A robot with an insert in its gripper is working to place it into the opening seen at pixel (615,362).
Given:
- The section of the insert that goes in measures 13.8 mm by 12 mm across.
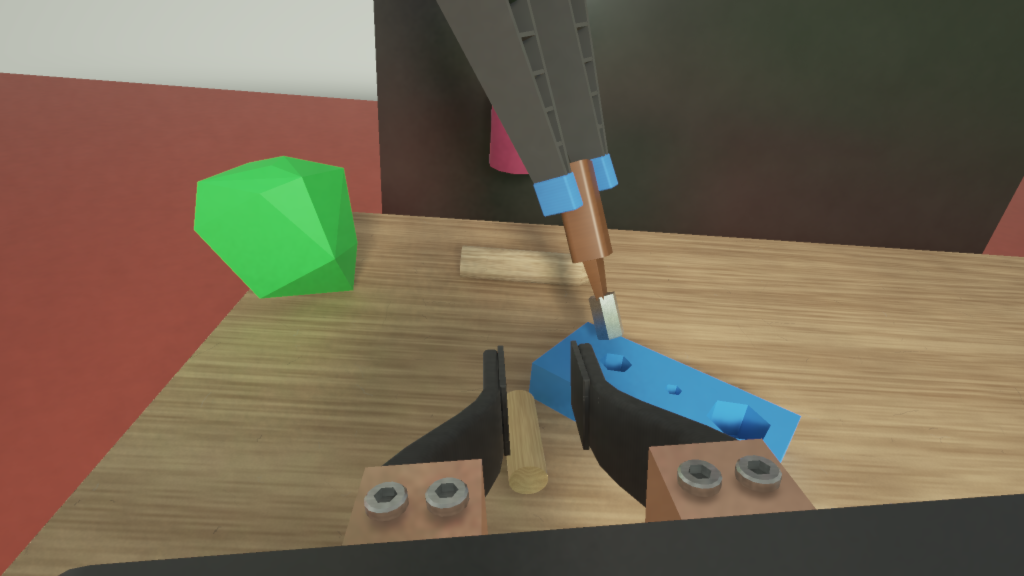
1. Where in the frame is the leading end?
(611, 336)
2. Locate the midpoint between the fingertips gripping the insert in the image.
(582, 199)
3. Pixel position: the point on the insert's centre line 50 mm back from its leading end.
(588, 236)
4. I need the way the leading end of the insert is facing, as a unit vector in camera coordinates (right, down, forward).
[0.24, 0.97, 0.09]
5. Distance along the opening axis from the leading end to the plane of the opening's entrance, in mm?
6.4 mm
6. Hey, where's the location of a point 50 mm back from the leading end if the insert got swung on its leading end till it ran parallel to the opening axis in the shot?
(629, 242)
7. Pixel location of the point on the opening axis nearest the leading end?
(618, 351)
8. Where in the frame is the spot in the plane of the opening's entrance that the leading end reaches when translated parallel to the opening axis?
(609, 347)
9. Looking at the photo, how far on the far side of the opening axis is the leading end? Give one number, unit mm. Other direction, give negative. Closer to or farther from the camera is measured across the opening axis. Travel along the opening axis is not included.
11.6
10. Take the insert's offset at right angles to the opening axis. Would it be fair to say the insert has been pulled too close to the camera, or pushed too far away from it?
pushed
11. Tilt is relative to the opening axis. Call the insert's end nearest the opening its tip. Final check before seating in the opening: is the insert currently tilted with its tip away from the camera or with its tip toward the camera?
It is tilted with its tip 18° toward the camera.
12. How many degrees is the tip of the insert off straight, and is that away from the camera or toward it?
18°, toward the camera
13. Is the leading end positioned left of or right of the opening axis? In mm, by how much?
left, 4.5 mm
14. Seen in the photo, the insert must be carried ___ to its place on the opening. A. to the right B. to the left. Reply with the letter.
A
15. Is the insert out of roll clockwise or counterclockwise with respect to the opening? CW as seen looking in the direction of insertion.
counterclockwise
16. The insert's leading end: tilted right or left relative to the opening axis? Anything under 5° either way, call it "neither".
right
